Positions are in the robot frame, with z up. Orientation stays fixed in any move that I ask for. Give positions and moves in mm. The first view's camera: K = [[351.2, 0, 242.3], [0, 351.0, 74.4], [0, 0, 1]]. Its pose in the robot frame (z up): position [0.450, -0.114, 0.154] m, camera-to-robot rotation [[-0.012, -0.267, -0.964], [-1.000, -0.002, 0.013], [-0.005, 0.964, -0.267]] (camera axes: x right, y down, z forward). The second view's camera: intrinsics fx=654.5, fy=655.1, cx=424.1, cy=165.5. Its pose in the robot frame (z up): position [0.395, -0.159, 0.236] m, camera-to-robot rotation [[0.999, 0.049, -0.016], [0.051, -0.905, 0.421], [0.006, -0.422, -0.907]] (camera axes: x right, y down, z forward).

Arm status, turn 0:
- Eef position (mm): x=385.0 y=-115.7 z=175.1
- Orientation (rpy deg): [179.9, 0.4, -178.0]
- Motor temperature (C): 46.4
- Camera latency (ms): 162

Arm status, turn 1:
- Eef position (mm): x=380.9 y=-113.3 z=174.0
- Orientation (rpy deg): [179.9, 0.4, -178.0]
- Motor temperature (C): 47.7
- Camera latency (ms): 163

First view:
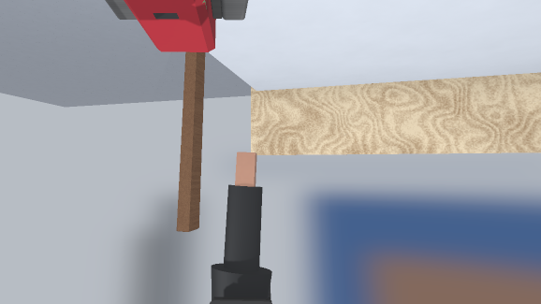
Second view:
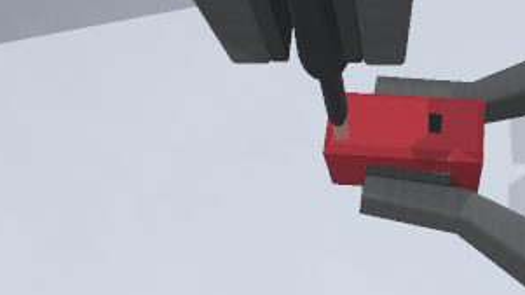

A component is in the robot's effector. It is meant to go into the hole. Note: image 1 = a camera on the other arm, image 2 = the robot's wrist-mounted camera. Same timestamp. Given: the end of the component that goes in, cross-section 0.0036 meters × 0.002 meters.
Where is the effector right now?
x=380.9 y=-113.3 z=174.0
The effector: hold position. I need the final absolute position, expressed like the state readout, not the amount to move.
x=380.9 y=-113.3 z=174.0
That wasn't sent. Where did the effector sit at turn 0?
x=385.0 y=-115.7 z=175.1
